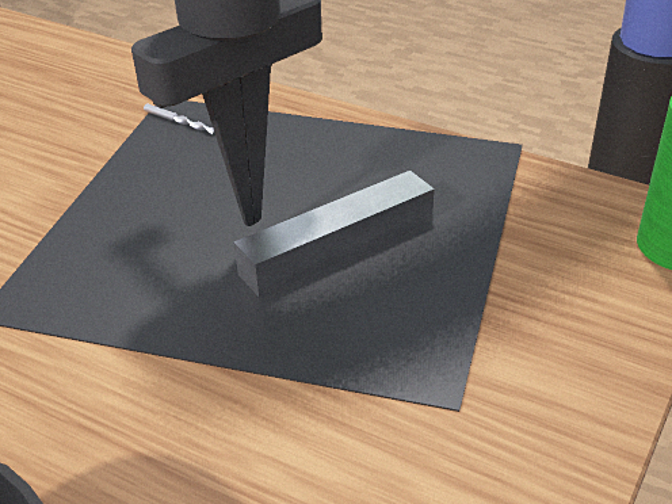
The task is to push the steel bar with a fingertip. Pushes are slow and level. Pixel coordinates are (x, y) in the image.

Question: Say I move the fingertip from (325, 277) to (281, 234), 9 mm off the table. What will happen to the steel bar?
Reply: It slides, and turns clockwise by about 30° (seen from above).
